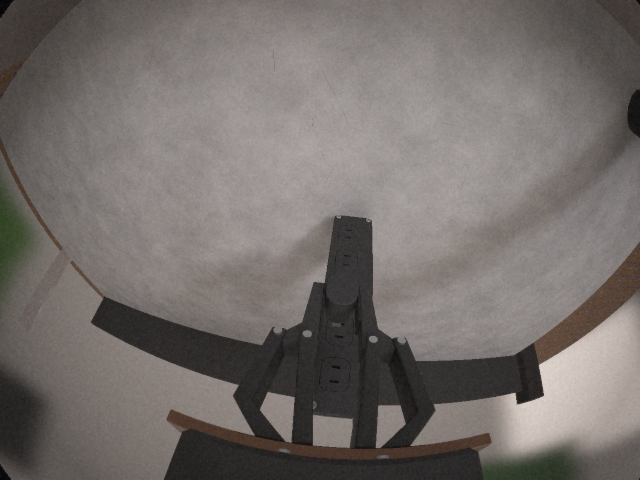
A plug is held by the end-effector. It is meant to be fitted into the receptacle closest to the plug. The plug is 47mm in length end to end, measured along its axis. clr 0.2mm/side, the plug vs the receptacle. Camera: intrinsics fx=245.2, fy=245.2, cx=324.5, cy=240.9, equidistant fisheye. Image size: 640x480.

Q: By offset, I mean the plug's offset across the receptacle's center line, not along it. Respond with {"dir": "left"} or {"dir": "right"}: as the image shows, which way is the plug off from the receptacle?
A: {"dir": "left"}

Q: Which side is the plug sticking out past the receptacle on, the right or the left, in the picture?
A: left

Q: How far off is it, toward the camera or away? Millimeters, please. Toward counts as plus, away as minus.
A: +3.7 mm

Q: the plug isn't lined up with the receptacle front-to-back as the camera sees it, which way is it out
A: forward, toward the camera
